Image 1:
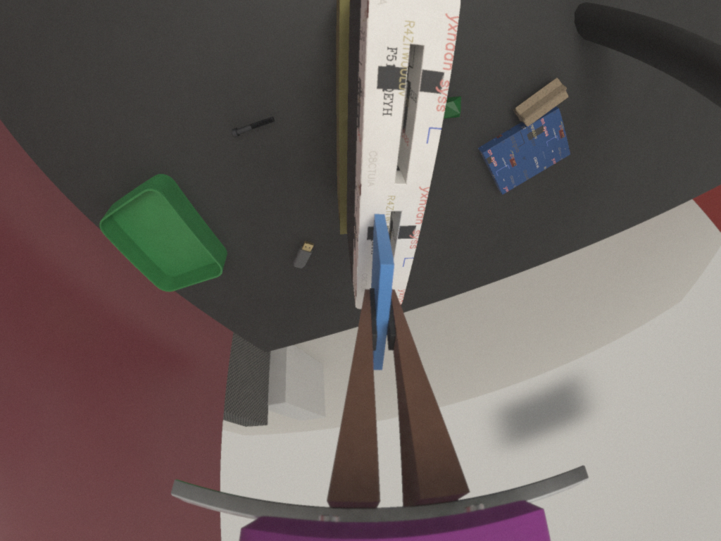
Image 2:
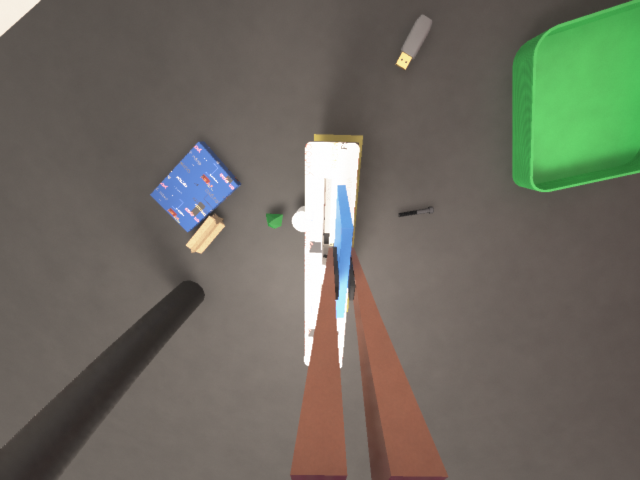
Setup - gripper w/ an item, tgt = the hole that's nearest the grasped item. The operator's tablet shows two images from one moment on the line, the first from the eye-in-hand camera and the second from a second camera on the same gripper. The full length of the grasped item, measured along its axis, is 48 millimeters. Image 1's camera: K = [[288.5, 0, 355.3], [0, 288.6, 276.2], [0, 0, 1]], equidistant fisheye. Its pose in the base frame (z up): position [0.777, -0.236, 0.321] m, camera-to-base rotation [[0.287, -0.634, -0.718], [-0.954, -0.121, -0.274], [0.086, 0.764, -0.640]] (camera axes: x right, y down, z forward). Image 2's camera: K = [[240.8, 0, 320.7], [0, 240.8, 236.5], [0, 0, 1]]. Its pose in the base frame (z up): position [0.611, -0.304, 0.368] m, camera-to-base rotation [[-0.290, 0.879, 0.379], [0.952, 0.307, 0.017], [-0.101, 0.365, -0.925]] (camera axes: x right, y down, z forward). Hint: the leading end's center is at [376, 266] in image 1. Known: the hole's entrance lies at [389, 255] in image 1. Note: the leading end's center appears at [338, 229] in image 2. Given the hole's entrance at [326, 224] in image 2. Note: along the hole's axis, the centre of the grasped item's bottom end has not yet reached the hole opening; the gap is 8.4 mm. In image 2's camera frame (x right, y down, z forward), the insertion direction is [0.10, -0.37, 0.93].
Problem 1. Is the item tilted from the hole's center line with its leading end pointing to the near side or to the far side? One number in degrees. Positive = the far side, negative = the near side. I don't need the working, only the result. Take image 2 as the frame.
-13
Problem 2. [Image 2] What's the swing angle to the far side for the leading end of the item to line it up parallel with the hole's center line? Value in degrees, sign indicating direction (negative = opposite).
13
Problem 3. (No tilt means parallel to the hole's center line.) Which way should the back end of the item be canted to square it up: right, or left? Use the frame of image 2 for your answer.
It should be canted left.
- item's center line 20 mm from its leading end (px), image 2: [340, 247]
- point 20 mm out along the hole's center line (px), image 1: [395, 281]
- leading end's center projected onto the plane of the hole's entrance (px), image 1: [374, 256]
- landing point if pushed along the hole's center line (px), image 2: [338, 225]
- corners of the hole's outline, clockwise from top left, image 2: [324, 178], [332, 178], [328, 265], [321, 265]
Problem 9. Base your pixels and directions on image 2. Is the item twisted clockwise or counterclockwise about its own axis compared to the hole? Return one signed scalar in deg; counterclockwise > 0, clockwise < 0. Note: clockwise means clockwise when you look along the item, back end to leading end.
0
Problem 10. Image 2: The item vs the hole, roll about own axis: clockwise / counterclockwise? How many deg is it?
0 degrees
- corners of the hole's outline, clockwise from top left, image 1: [391, 211], [401, 211], [388, 289], [380, 289]
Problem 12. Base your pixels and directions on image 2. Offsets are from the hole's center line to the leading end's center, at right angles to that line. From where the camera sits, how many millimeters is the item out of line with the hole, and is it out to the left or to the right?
9.0 mm, to the right
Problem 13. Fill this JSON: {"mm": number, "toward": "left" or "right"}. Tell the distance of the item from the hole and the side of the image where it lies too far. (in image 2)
{"mm": 9.0, "toward": "right"}
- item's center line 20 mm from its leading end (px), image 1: [378, 288]
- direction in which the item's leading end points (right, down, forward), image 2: [0.01, -0.59, 0.81]
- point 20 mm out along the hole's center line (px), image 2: [323, 234]
